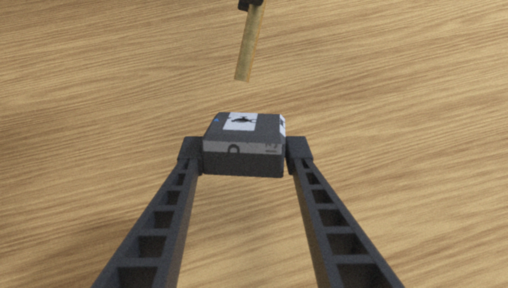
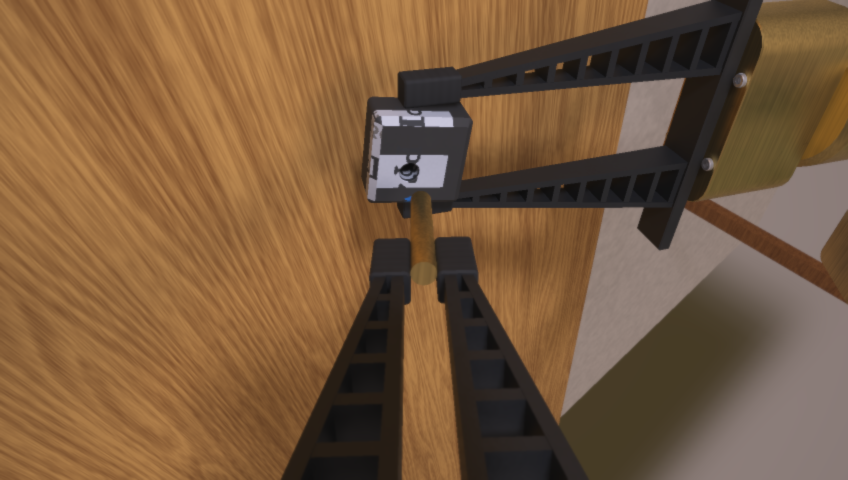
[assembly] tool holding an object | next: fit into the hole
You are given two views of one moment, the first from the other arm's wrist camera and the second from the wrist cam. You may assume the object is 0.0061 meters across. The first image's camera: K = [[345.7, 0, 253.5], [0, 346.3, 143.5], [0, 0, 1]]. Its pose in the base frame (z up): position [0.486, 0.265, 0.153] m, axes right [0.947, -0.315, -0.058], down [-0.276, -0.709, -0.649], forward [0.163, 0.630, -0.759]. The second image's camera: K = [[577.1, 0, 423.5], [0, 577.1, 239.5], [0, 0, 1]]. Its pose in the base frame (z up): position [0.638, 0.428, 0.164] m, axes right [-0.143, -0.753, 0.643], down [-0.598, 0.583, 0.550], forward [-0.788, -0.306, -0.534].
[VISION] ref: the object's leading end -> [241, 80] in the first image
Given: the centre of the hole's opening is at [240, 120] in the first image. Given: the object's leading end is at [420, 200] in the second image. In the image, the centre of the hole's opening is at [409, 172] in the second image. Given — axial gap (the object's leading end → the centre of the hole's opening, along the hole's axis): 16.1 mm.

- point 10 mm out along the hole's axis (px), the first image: [241, 96]
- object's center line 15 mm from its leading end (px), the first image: [249, 42]
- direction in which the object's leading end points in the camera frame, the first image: [-0.22, 0.96, 0.16]
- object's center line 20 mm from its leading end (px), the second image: [421, 228]
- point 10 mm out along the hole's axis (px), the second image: [416, 189]
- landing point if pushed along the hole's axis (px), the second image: [409, 172]
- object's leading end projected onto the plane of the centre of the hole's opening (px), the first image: [241, 120]

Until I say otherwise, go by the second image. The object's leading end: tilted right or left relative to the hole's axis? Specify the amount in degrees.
7.3° right

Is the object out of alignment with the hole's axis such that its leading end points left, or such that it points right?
right

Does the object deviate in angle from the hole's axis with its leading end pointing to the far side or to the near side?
far side
